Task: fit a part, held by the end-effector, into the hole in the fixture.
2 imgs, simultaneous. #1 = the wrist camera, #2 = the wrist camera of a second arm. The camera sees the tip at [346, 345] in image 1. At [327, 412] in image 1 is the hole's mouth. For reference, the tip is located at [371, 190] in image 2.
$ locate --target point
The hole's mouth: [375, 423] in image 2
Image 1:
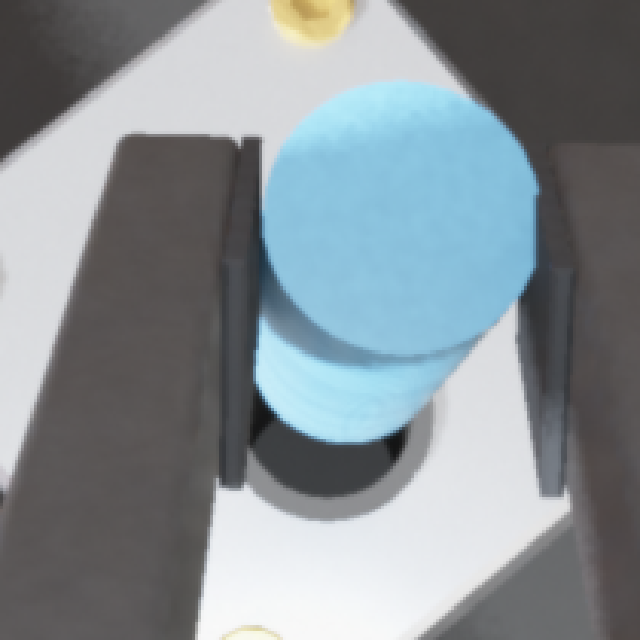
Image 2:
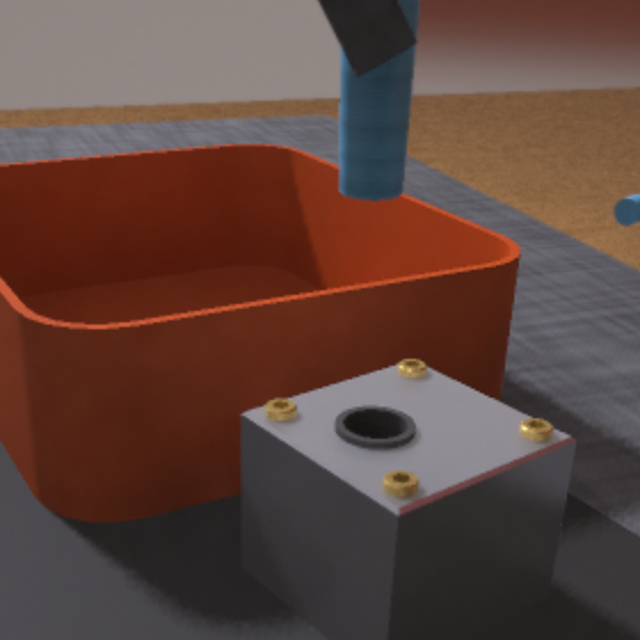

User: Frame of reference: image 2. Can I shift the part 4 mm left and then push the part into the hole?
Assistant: Not yet. That move goes the wrong way. Swing the part's back end 2.8° away from the camera, pivoting on its tip. Shift the part 4 mm right. Then guide it straight in.
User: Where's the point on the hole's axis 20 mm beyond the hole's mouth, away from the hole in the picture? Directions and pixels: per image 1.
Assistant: [333, 362]
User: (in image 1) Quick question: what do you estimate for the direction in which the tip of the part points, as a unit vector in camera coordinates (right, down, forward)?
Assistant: [-0.05, 0.22, 0.98]
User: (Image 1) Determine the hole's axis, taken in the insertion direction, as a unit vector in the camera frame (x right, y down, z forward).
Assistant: [0.00, 0.23, 0.97]
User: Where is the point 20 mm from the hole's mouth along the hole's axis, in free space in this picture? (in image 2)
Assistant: [382, 325]
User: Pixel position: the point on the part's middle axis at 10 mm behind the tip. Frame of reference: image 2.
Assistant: [374, 131]
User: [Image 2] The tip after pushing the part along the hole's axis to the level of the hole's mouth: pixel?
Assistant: [356, 423]
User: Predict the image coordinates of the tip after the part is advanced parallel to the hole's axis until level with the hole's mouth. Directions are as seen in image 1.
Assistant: [330, 462]
